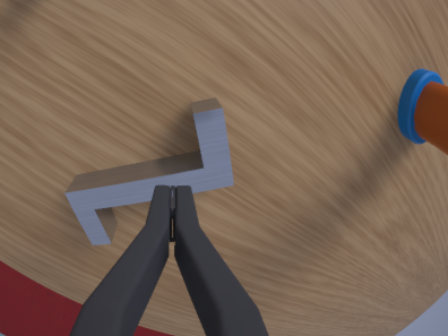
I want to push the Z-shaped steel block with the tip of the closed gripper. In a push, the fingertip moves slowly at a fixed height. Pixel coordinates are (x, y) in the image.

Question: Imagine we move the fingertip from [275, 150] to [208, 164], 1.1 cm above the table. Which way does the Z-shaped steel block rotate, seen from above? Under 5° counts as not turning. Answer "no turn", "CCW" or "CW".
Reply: no turn
